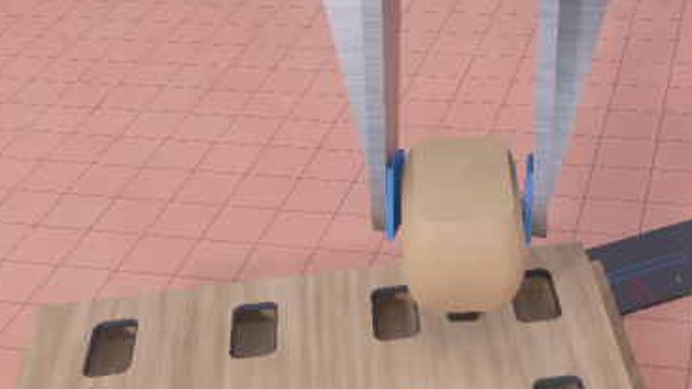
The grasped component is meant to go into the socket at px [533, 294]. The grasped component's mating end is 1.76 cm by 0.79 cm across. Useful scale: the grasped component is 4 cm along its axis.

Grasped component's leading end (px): x=461, y=294
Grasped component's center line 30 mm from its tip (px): x=461, y=208
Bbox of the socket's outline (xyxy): [508, 269, 560, 321]
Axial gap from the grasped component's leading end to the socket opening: 2.1 mm
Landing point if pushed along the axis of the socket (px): x=461, y=301
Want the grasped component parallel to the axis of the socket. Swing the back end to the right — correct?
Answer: No
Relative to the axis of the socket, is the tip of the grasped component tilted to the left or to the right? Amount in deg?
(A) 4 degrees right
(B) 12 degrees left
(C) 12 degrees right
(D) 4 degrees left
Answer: D
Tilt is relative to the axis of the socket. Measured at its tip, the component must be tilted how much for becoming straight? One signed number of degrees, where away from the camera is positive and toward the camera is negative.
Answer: -12°
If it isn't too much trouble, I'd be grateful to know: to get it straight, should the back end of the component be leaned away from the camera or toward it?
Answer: Away
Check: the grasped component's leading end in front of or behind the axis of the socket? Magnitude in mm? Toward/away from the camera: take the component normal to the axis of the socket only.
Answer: In front, 0.7 mm
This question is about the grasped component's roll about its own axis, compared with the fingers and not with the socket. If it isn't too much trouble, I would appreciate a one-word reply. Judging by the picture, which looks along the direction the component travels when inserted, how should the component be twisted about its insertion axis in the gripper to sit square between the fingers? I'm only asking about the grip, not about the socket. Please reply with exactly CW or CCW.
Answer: CW
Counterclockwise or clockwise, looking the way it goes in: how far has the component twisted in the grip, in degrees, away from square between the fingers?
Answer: counterclockwise, 8 degrees
